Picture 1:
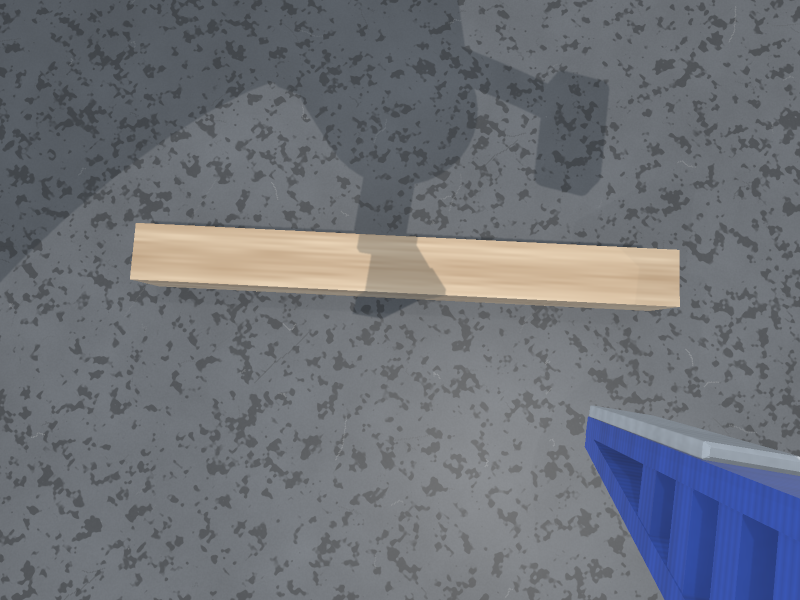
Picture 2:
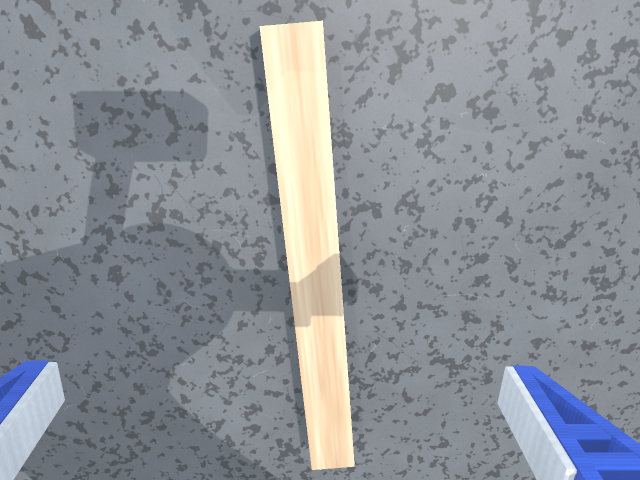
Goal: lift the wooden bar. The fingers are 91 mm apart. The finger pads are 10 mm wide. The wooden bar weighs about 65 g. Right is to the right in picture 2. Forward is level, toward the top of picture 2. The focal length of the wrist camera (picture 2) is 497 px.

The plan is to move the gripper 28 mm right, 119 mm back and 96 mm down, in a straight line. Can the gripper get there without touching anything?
Yes.

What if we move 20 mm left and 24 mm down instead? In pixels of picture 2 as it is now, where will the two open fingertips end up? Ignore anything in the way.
[25, 318] and [389, 323]
